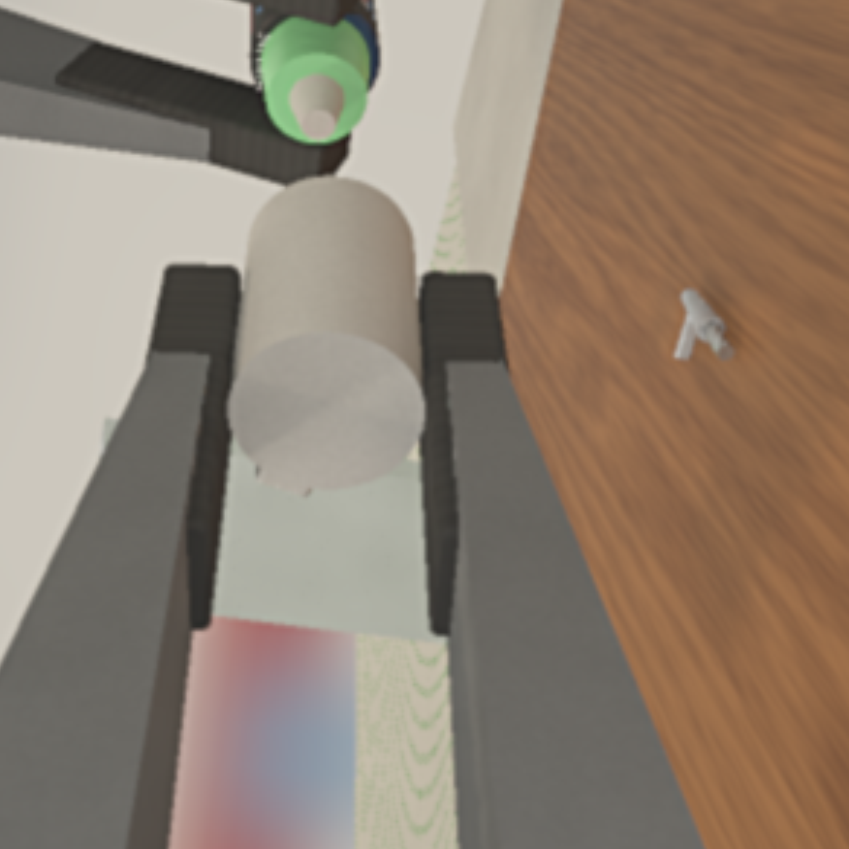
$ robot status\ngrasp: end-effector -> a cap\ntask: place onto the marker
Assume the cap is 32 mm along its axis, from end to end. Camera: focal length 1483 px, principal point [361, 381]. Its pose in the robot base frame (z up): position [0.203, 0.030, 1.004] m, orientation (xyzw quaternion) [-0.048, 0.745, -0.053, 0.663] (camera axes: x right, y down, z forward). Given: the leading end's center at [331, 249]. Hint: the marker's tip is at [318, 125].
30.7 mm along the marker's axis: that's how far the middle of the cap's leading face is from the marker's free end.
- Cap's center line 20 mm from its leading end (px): [328, 345]
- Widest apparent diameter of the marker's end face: 34 px
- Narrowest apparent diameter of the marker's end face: 30 px
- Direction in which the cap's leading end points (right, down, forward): [0.00, -0.58, 0.81]
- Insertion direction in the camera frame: [-0.05, -0.65, 0.76]
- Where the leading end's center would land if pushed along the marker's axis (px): [323, 115]
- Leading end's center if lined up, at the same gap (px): [325, 260]
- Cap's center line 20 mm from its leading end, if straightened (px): [337, 358]
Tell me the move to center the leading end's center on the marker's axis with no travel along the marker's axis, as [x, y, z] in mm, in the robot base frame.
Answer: [1.0, 1.2, 0.5]
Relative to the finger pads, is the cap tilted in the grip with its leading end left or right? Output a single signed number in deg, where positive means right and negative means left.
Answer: 0
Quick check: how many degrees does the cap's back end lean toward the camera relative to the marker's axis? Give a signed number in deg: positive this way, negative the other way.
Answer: 5
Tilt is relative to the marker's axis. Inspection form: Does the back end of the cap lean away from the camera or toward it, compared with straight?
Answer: The back end leans 5° toward the camera.
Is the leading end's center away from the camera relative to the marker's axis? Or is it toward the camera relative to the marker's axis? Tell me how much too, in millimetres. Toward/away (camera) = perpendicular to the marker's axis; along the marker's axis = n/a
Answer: 1.5 mm toward
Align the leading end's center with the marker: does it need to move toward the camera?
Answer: No
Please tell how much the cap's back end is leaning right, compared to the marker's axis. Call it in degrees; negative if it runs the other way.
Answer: -2
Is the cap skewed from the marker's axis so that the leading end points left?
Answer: No
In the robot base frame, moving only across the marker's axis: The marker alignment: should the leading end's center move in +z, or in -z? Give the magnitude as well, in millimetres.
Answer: 0.5 mm +z
